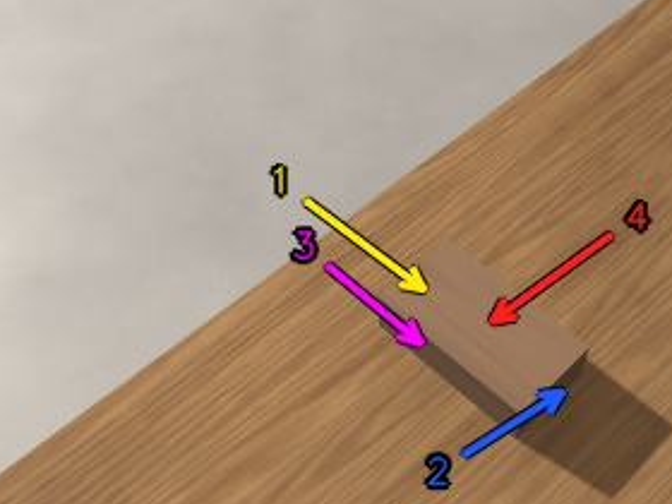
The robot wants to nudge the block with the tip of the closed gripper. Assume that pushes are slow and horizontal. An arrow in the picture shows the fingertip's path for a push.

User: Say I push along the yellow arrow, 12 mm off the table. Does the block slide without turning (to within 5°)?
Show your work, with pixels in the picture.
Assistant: The push goes from (307, 201) to (422, 288).
In the picture, it goes mostly right.
The center of mass is at (480, 335). Projected to the push's height, it's at (481, 329).
The push's line passes through the center of mass.
Pushing right, through the center of mass, slides it with almost no turn.
Answer: Yes.
